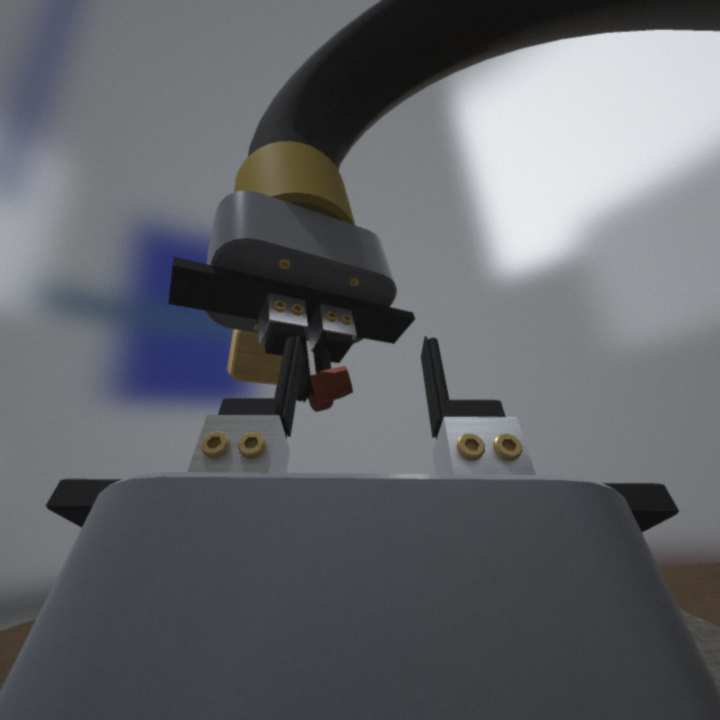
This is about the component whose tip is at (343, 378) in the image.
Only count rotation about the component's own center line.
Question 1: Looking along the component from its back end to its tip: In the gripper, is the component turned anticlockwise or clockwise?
clockwise

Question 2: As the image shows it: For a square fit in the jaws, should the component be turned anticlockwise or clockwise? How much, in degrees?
17 degrees clockwise

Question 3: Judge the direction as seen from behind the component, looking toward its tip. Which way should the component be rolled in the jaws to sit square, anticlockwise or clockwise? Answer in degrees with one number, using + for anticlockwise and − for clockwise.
17
